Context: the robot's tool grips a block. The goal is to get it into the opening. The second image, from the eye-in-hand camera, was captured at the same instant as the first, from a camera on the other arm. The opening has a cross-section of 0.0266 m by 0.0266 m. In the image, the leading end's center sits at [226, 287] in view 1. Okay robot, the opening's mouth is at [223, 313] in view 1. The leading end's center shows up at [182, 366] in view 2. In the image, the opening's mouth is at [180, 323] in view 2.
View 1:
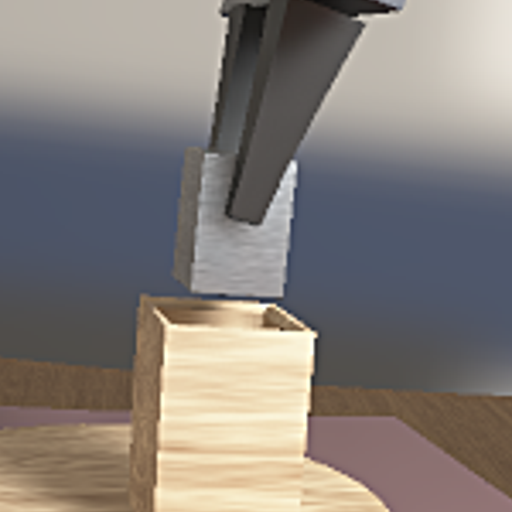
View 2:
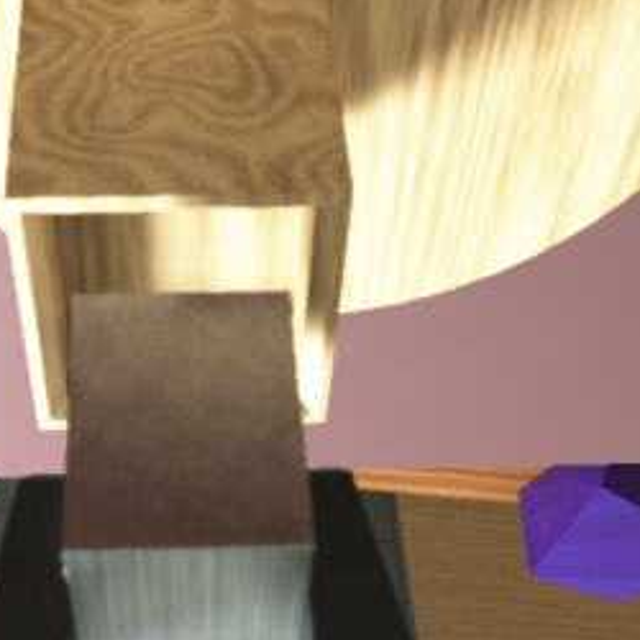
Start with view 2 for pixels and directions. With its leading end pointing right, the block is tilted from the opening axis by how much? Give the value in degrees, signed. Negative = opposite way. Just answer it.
0.0
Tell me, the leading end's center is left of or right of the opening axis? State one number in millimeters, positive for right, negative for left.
0.0
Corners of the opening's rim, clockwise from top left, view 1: [156, 299], [263, 305], [296, 329], [178, 323]
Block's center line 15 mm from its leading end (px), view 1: [232, 220]
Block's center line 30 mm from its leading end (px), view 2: [189, 615]
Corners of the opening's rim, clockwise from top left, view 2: [41, 226], [317, 220], [298, 404], [65, 409]
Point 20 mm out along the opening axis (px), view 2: [185, 472]
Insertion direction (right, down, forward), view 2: [-0.02, -0.83, 0.56]
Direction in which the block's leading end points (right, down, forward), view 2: [-0.02, -0.83, 0.56]
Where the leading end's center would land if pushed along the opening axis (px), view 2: [180, 323]
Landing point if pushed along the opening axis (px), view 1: [223, 313]
